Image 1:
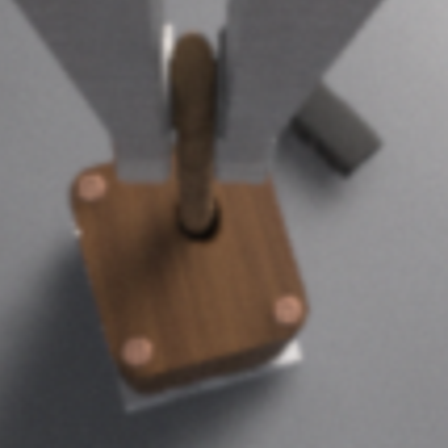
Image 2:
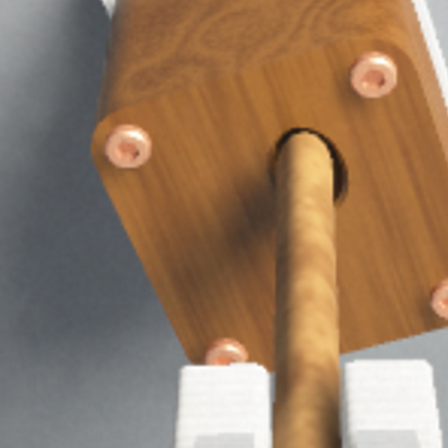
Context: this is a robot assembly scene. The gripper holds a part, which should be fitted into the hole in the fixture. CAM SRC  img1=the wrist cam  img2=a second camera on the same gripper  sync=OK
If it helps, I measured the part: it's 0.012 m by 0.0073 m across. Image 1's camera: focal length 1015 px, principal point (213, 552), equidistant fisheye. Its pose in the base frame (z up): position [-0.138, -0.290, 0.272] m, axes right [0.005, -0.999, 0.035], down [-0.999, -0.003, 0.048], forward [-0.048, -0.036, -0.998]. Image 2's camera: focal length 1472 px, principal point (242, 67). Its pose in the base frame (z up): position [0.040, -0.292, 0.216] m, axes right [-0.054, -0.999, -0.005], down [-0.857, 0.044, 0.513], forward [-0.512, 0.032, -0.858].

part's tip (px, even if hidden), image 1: (195, 206)
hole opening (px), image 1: (198, 214)
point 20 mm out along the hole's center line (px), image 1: (200, 187)
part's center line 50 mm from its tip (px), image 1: (193, 127)
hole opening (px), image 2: (308, 173)
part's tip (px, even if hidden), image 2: (304, 168)
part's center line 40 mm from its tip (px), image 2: (306, 379)
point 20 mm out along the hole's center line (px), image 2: (313, 267)
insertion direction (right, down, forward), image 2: [0.01, -0.51, 0.86]
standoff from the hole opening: 1 mm
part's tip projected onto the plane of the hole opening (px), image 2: (304, 163)
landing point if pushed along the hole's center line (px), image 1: (195, 208)
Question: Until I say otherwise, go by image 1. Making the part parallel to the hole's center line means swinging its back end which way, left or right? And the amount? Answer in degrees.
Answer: right, 1°
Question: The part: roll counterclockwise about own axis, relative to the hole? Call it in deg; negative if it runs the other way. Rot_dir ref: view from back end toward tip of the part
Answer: -17
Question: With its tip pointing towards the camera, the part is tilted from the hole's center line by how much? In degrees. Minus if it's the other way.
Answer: -1
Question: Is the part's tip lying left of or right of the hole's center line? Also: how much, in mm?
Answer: left, 1 mm
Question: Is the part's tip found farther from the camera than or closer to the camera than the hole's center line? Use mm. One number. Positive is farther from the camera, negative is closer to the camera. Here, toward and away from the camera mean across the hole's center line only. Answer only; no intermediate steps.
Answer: 2
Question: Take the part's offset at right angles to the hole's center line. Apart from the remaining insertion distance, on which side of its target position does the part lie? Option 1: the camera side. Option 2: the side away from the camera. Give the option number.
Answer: 2
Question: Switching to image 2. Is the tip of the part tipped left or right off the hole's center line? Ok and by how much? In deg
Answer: right, 1°
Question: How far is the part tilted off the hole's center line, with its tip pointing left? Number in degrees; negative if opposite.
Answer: -1
